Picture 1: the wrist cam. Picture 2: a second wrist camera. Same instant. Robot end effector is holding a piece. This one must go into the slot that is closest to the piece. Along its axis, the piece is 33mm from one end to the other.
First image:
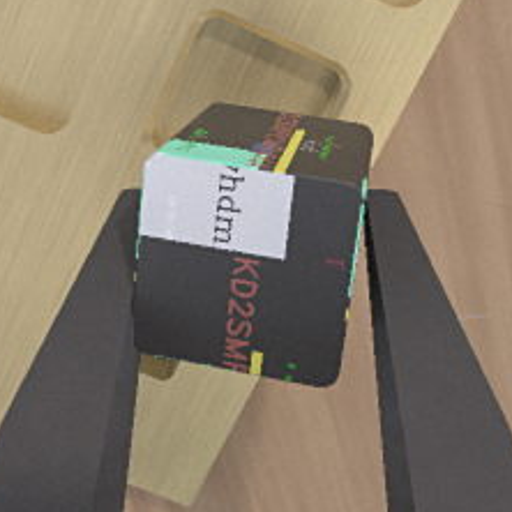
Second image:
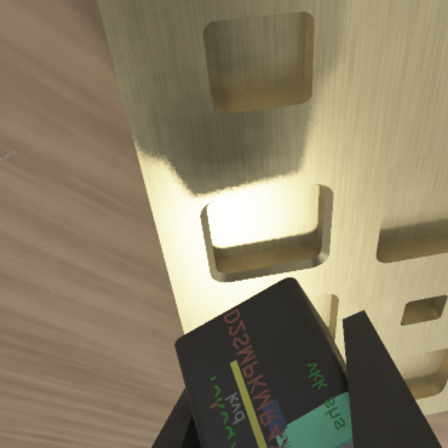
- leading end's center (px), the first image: [279, 194]
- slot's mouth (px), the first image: [245, 113]
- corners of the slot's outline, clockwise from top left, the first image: [206, 12], [348, 77], [281, 208], [145, 148]
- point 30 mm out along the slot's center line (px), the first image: [240, 164]
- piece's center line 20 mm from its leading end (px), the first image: [259, 236]
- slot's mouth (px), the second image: [269, 236]
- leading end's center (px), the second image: [255, 334]
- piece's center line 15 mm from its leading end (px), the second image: [280, 395]
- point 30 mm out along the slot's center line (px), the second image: [293, 335]
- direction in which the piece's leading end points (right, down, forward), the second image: [-0.37, -0.61, 0.70]
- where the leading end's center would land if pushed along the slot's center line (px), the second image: [238, 236]
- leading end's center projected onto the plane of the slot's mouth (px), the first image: [278, 140]
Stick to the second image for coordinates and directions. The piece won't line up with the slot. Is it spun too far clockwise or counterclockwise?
It's spun 19.0° too far counterclockwise.
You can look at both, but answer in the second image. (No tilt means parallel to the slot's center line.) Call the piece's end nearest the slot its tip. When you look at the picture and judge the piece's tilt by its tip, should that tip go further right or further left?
The tip should go further right.
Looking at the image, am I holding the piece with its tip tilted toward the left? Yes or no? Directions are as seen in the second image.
Yes
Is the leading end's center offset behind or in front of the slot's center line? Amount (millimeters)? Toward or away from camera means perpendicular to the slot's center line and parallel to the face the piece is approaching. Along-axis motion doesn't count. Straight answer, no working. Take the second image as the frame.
3.0 mm in front
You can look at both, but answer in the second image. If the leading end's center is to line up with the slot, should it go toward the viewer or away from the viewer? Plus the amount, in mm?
3.0 mm away
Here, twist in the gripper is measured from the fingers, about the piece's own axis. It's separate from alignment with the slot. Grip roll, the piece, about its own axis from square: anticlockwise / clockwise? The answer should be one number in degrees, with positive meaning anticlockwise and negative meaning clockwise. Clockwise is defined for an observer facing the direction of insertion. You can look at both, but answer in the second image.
-6.2
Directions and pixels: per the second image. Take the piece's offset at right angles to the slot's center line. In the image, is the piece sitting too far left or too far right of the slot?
Left
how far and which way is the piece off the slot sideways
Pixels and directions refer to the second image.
8.2 mm left
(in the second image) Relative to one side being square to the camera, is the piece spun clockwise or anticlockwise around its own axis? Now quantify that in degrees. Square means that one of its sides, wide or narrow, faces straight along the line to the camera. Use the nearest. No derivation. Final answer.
10.5° anticlockwise
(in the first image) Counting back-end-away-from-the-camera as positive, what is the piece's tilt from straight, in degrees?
-3.9 degrees
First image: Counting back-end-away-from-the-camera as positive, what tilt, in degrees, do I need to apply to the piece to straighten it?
3.9 degrees
